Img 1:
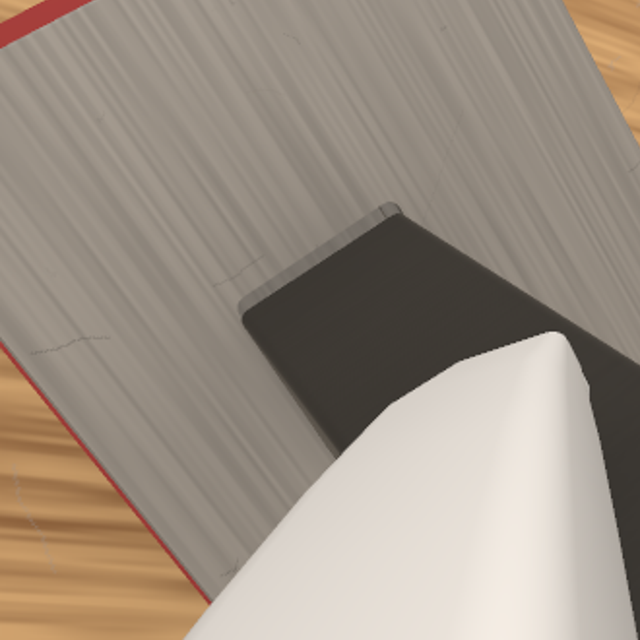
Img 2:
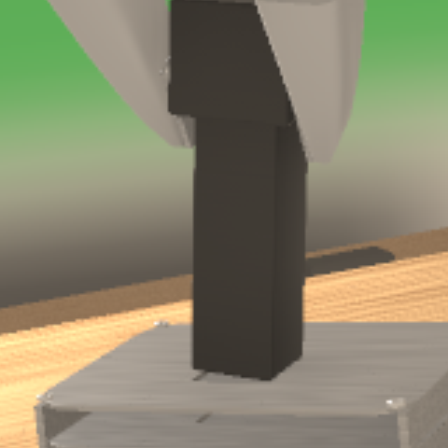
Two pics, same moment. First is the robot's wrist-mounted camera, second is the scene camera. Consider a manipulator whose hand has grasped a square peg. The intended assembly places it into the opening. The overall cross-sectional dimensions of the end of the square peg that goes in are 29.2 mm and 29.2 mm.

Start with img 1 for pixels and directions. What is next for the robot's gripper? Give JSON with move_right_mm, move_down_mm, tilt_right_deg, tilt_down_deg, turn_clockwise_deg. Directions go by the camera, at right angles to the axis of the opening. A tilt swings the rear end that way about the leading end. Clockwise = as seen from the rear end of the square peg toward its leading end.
{"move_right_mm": 0.5, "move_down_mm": -0.8, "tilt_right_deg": -3, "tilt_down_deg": -7, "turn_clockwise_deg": -1}
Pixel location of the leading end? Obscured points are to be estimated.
(365, 331)
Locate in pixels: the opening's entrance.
(364, 323)
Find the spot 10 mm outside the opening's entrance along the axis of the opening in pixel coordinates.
(382, 336)
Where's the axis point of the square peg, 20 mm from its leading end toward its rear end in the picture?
(410, 375)
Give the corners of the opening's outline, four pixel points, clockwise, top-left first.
(231, 304), (393, 197), (482, 339), (335, 450)
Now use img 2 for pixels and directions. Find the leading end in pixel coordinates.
(247, 363)
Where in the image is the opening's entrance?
(248, 368)
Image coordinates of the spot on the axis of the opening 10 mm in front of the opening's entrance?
(245, 339)
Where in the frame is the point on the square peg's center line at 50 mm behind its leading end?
(250, 218)
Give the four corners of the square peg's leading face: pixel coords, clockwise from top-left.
(193, 369), (226, 345), (300, 356), (269, 381)
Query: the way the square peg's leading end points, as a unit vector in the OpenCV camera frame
[-0.03, 0.98, 0.20]
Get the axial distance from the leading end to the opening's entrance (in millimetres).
2 mm
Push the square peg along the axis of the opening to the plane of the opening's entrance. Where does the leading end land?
(248, 369)
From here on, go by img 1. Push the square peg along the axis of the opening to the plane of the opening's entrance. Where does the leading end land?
(361, 328)
